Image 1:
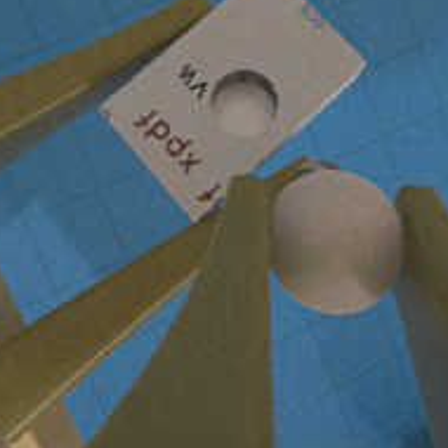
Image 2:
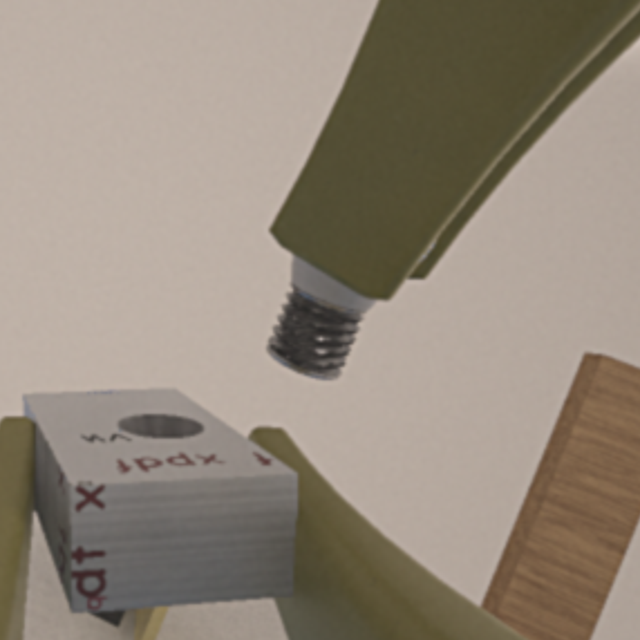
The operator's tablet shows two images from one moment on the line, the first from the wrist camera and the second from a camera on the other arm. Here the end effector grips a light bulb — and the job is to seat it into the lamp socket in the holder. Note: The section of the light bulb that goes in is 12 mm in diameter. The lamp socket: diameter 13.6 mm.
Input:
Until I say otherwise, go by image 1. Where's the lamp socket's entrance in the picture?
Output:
(244, 102)
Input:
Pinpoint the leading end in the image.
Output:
(319, 191)
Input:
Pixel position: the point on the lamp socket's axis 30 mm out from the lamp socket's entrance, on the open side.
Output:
(250, 67)
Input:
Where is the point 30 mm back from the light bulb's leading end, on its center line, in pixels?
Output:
(337, 252)
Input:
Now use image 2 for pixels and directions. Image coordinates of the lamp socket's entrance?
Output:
(160, 425)
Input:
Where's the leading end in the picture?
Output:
(301, 362)
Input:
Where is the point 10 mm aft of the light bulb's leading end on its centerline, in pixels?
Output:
(325, 305)
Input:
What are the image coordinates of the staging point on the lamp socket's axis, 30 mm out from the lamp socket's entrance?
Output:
(160, 234)
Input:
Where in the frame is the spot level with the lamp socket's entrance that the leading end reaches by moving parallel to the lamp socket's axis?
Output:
(301, 423)
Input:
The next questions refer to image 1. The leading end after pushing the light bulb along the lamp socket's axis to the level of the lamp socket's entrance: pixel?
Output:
(313, 195)
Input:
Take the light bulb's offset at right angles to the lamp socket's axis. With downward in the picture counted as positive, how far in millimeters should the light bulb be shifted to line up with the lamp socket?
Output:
-18.2 mm
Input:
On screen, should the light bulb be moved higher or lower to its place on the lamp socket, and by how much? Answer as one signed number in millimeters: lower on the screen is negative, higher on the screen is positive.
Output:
+18.2 mm
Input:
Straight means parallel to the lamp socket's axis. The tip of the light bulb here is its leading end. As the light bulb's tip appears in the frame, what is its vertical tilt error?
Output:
Tip tilted up
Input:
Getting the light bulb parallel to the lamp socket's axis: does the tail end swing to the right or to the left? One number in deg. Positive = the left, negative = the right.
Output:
-3
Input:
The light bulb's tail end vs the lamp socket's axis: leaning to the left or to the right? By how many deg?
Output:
Left, 3 degrees
